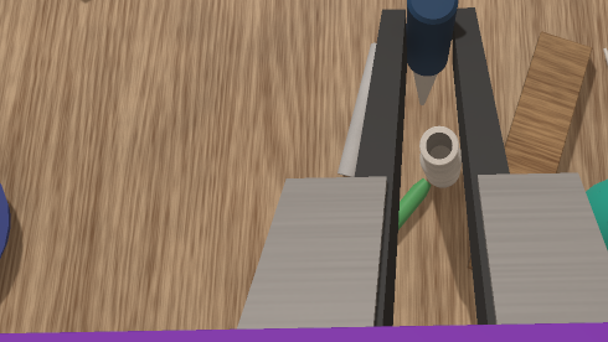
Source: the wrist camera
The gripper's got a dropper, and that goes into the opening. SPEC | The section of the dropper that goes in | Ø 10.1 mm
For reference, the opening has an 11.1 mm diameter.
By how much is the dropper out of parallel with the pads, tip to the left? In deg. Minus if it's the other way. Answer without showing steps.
3

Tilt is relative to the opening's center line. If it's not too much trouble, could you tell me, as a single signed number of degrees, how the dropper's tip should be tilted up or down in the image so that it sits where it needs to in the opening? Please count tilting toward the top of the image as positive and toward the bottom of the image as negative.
+7°

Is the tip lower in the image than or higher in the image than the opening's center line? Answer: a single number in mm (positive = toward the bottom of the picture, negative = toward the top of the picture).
-12

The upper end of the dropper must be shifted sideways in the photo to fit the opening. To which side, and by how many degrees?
Left, 4°

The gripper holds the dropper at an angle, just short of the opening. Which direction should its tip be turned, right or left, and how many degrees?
Right, 4 degrees

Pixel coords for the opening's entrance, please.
(439, 145)

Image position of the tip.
(422, 102)

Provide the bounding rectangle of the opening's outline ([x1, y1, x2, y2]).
[426, 132, 452, 159]

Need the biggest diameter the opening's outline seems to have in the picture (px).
27 px

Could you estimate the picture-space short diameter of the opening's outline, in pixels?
26 px

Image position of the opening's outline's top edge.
(439, 132)

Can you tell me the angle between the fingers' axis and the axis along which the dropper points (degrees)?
45°

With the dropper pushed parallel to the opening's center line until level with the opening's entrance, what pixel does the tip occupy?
(425, 117)

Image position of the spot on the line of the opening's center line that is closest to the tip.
(437, 134)
